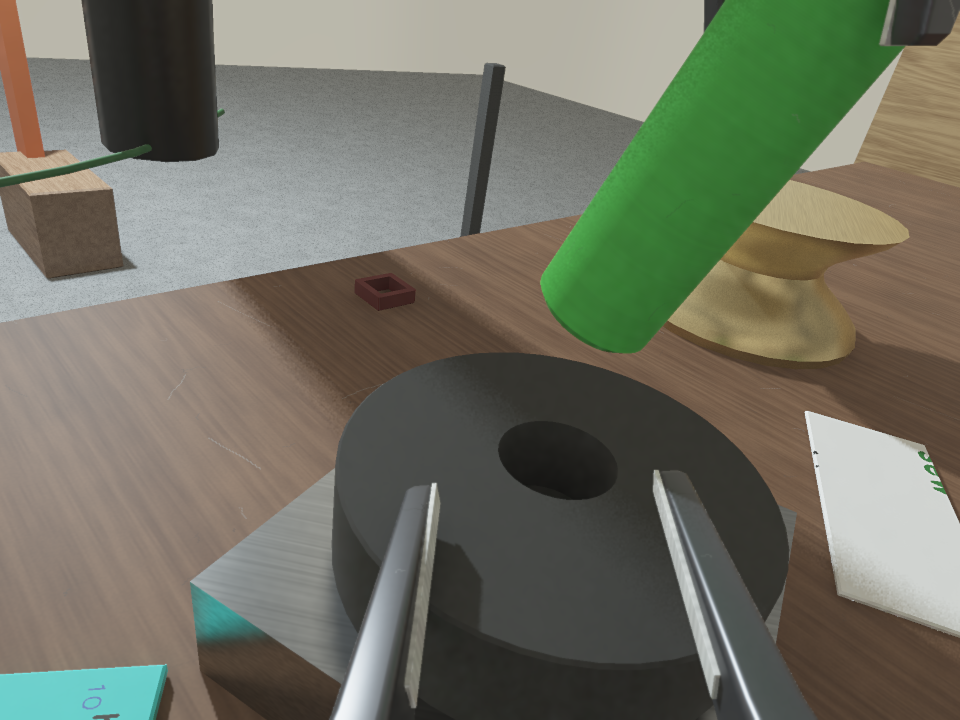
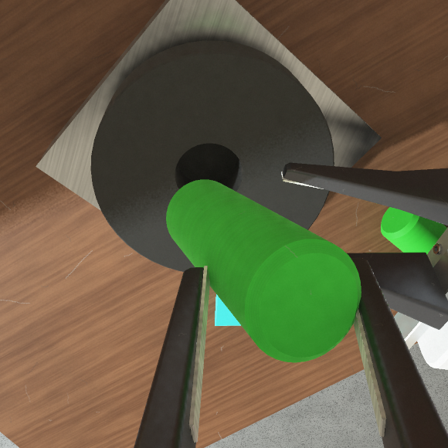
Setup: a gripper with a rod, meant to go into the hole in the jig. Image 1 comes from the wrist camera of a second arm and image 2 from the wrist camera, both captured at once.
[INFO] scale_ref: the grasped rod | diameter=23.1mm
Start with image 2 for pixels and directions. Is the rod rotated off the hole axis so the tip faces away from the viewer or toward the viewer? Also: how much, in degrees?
Away, 15 deg

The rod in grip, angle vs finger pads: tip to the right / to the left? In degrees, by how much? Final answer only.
Left, 22 deg

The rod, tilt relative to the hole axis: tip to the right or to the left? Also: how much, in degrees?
Left, 14 deg

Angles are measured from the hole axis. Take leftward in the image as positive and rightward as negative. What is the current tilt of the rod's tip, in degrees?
14°

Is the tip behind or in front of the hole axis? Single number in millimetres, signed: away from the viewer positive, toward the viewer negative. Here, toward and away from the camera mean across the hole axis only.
-0.9
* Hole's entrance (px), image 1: (558,457)
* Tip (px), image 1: (588,315)
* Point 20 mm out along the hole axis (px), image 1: (579,376)
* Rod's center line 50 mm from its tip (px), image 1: (780,64)
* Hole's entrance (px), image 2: (209,174)
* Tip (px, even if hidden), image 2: (201,214)
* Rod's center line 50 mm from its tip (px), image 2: (260,264)
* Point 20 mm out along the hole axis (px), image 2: (212,200)
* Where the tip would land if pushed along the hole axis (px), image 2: (198,173)
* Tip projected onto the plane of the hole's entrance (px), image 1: (554,445)
